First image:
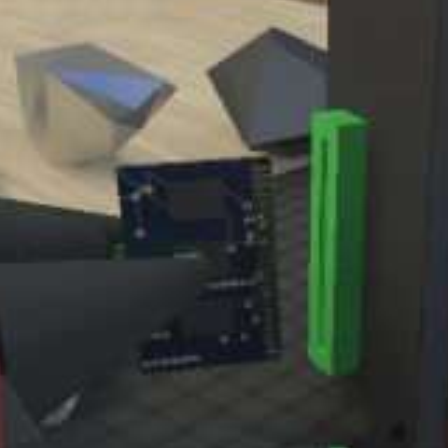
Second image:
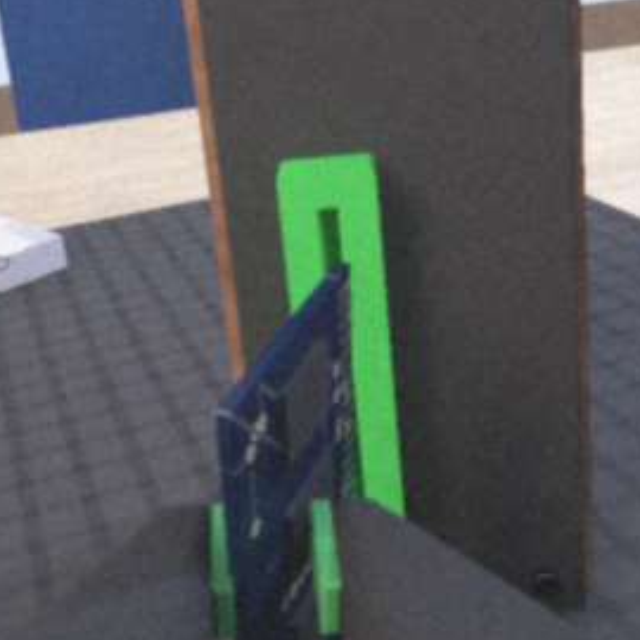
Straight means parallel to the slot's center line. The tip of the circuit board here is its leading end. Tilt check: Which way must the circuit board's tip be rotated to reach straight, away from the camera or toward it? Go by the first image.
The tip must be rotated 20° away from the camera.
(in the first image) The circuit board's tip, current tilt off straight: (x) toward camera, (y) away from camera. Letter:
x
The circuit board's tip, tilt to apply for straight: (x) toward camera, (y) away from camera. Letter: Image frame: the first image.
y
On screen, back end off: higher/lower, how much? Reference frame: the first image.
Higher, 5°
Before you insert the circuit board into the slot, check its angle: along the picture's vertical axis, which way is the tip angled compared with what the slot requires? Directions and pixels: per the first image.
Down
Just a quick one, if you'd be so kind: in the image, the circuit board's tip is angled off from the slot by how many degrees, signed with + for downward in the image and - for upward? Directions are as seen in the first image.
+5°
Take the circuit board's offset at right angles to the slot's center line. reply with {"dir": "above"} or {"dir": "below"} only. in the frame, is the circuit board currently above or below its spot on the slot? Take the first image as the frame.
{"dir": "below"}
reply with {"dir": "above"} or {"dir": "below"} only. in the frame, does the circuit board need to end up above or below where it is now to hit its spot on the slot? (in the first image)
{"dir": "above"}
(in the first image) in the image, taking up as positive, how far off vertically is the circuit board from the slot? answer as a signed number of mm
-1.1 mm
